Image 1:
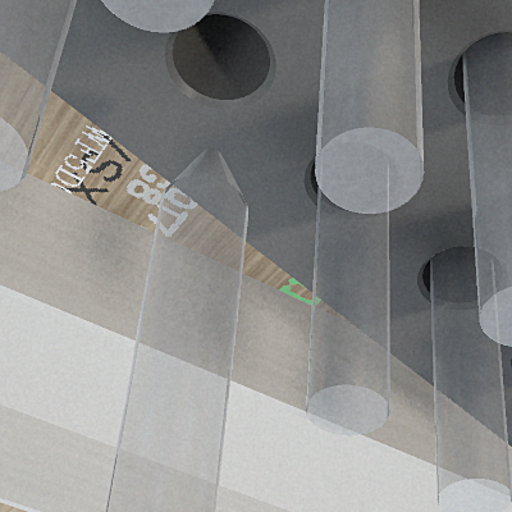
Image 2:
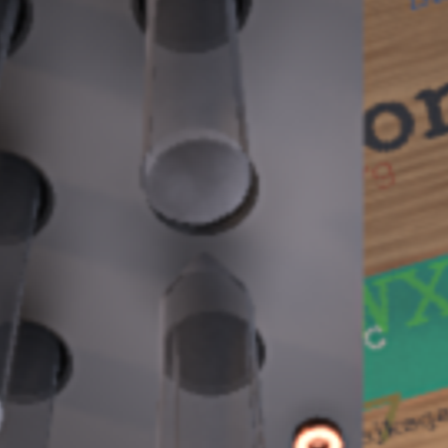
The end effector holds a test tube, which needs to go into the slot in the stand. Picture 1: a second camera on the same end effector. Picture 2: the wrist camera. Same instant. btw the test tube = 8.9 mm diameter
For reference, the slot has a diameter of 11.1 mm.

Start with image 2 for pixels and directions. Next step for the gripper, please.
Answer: It's lined up and straight, so push it straight in.
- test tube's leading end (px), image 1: [212, 157]
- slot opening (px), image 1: [220, 62]
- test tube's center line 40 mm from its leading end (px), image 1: [167, 472]
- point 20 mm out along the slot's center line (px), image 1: [203, 181]
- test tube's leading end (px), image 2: [204, 262]
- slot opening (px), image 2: [202, 188]
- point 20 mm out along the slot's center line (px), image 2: [205, 292]
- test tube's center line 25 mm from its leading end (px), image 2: [210, 427]
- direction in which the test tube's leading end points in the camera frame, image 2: [0.01, -0.44, 0.90]
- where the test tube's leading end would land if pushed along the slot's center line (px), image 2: [202, 182]
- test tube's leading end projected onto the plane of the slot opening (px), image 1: [224, 66]
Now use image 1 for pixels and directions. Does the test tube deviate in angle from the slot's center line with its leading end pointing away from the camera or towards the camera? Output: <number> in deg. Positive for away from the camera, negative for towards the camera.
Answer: -0.1
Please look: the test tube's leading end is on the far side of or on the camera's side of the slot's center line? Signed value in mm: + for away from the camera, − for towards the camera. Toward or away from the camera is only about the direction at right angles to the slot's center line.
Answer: 0
